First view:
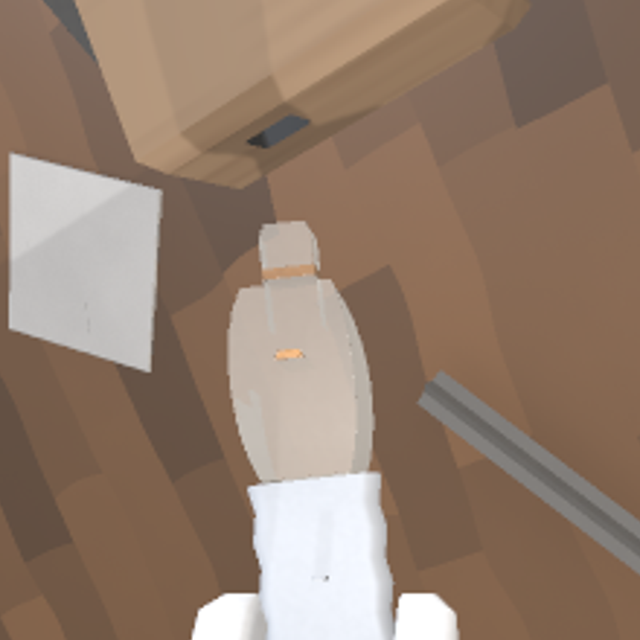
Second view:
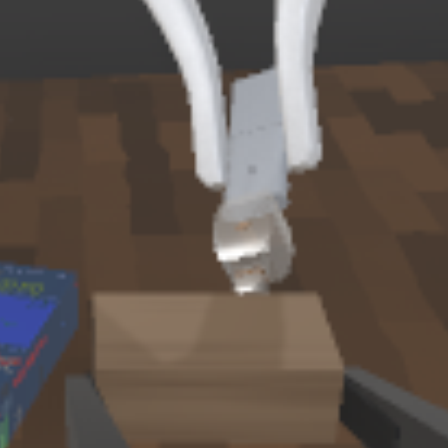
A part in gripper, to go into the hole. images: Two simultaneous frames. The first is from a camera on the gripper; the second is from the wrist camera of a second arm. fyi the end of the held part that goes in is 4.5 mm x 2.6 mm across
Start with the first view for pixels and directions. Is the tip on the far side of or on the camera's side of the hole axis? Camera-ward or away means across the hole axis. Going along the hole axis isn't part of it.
far side
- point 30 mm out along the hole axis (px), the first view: (402, 475)

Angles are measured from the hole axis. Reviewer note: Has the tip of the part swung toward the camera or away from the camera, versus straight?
The tip has swung 6° away from the camera.

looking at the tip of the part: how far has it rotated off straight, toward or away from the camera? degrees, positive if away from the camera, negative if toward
+6°
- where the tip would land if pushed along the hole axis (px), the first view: (257, 147)
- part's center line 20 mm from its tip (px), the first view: (312, 459)
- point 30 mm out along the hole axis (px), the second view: (216, 224)
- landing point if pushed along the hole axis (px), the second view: (256, 320)

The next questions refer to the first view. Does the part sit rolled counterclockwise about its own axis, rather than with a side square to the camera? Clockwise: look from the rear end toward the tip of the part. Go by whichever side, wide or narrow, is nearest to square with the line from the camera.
yes
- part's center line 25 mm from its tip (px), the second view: (255, 197)
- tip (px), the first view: (286, 226)

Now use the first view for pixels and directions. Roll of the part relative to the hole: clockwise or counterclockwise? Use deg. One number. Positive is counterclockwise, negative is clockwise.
-25

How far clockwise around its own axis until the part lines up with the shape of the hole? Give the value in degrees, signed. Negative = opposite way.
-25
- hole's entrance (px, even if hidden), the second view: (238, 318)

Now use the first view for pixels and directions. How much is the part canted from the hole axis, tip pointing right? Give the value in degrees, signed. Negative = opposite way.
14

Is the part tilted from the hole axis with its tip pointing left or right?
right
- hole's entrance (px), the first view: (278, 132)
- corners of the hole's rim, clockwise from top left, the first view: (243, 142), (290, 114), (313, 121), (267, 149)
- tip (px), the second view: (249, 296)

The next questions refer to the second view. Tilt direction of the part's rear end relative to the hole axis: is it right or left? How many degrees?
11° right

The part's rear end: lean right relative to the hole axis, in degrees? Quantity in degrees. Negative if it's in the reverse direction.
11
